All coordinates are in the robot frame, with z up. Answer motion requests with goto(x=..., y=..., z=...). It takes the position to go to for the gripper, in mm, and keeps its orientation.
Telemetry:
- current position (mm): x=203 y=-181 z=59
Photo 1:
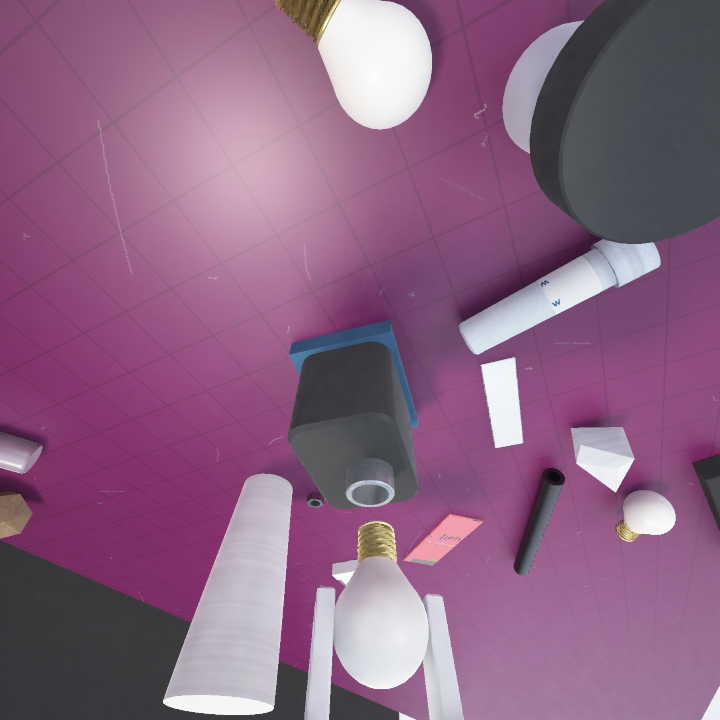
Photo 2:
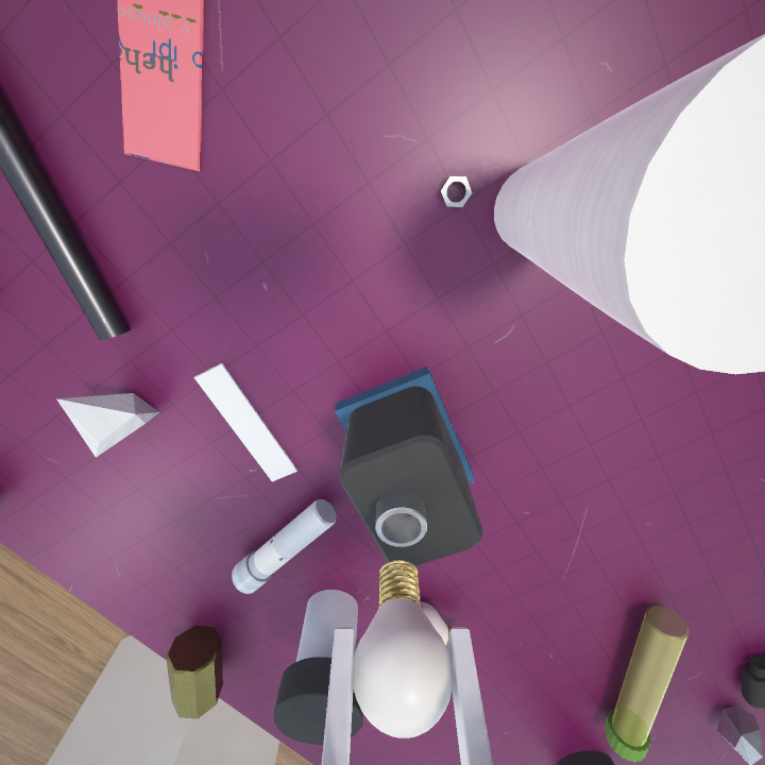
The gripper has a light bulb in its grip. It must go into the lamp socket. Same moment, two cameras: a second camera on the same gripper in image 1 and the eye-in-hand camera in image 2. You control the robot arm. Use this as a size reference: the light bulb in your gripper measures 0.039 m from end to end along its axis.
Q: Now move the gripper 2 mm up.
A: goto(x=203, y=-181, z=61)

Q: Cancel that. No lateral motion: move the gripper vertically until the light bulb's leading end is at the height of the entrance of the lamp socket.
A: goto(x=203, y=-181, z=45)
